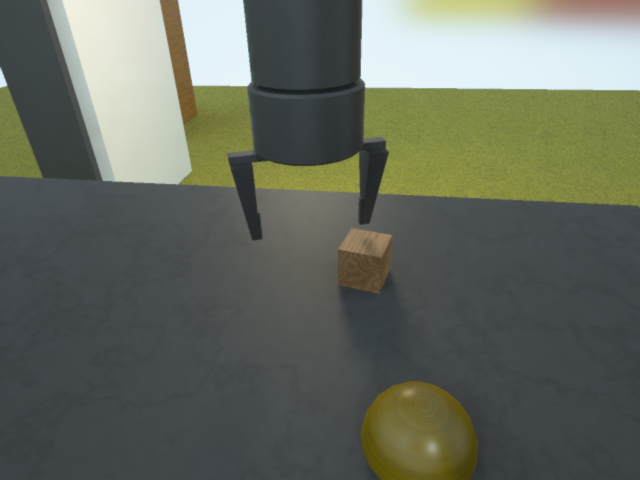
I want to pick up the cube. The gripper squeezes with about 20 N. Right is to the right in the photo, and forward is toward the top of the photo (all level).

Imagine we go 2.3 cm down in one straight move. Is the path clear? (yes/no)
no
